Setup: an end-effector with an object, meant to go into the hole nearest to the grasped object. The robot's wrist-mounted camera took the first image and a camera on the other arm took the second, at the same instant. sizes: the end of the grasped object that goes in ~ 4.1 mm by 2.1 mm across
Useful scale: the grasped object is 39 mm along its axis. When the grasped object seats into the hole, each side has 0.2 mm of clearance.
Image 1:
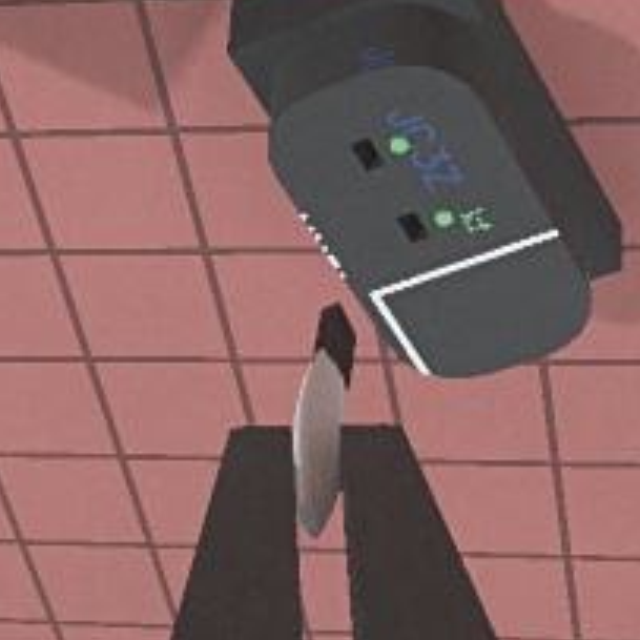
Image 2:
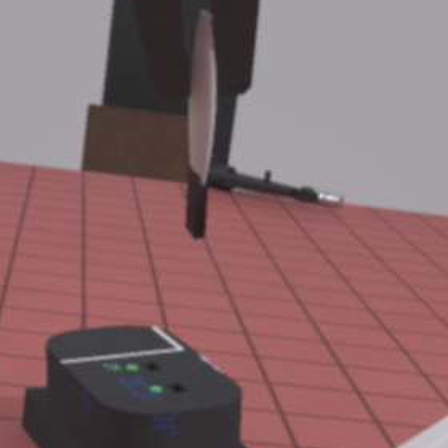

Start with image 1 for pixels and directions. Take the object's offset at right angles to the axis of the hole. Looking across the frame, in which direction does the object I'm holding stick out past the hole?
To the left.
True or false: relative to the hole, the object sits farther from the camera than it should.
False
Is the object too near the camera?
Yes
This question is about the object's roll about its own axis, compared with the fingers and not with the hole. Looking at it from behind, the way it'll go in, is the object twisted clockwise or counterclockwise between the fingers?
counterclockwise
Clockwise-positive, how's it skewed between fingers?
-25.9°
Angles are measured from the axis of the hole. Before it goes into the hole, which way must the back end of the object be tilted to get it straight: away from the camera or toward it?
The back end must be tilted 21.0° away from the camera.
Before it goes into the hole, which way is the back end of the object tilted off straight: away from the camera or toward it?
The back end is tilted 21.0° toward the camera.
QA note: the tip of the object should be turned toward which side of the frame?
Left
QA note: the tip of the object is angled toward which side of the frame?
Right
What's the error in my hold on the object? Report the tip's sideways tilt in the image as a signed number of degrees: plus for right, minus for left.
2.8°
